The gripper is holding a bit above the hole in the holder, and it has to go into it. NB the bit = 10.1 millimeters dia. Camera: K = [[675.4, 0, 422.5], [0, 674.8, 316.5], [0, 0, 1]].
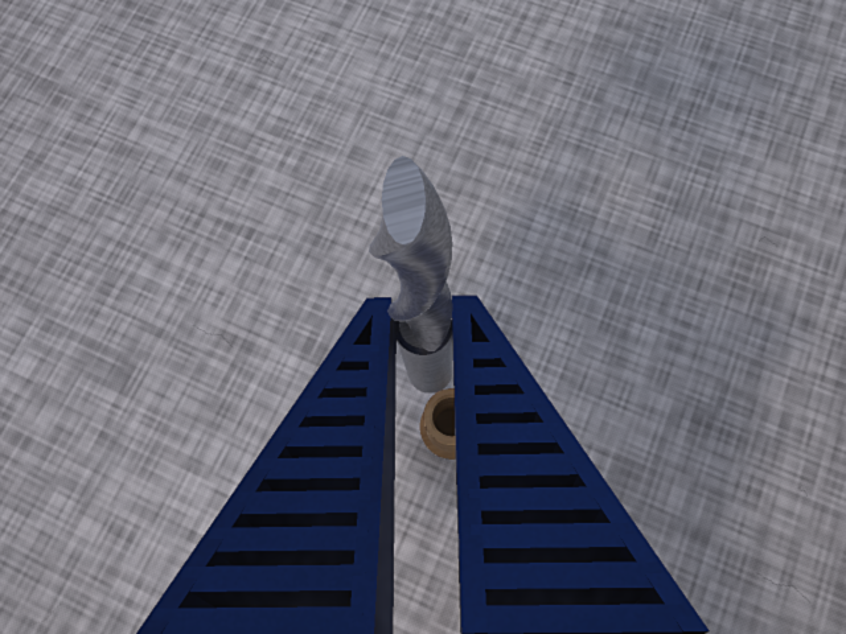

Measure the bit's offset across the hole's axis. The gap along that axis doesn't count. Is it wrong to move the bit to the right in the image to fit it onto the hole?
No
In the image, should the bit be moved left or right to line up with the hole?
Right
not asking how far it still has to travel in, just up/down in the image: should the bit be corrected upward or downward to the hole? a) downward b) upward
a
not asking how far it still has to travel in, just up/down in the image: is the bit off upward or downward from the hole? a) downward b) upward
b
